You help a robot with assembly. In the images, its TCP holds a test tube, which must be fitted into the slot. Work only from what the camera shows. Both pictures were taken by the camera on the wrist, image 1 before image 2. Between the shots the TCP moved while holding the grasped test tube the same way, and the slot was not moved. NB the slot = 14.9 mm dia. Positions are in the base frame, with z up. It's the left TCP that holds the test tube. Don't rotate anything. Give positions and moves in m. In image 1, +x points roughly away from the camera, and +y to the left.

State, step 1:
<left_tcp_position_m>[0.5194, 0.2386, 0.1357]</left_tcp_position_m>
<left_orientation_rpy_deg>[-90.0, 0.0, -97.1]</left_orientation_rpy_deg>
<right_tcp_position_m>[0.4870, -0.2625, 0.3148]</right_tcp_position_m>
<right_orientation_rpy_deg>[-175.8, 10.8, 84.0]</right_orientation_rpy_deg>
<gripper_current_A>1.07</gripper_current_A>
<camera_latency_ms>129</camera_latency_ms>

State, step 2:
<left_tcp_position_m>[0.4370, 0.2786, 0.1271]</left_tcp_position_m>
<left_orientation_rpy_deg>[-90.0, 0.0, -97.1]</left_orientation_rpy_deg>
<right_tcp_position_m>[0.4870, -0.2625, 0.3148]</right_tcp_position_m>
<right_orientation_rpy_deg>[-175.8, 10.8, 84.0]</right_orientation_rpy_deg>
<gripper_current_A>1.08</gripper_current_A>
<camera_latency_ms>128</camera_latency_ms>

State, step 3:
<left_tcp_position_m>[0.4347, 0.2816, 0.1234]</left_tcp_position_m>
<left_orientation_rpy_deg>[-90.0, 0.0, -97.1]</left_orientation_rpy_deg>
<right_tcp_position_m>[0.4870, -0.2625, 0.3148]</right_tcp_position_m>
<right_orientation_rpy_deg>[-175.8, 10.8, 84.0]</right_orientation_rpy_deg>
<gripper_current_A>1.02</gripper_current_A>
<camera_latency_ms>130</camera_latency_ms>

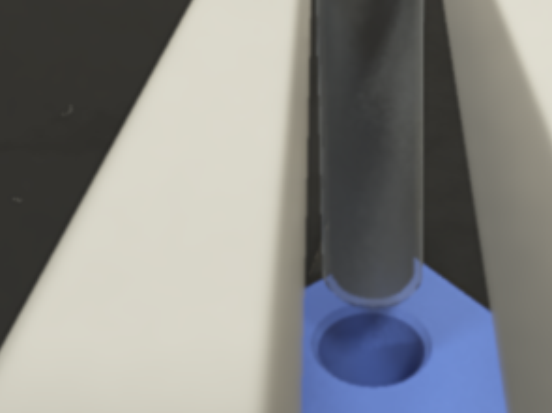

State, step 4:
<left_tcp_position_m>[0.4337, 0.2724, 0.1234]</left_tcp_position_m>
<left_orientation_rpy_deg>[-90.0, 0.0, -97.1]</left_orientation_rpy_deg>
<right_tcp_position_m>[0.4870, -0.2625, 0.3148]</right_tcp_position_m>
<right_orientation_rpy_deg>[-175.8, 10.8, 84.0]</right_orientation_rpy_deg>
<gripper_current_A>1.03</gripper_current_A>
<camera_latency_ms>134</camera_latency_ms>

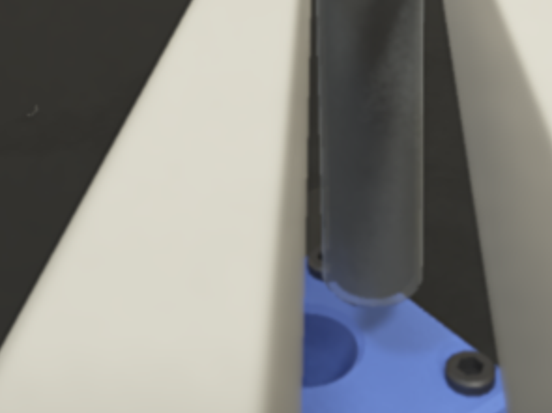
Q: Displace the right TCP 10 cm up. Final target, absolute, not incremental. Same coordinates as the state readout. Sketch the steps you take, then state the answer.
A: Now at [0.4870, -0.2625, 0.3148]
Move by [0.0000, 0.0000, 0.1000]
x: 0.4870 + 0.0000 = 0.4870
y: -0.2625 + 0.0000 = -0.2625
z: 0.3148 + 0.1000 = 0.4148
Answer: [0.4870, -0.2625, 0.4148]
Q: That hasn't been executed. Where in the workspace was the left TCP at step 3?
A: [0.4347, 0.2816, 0.1234]
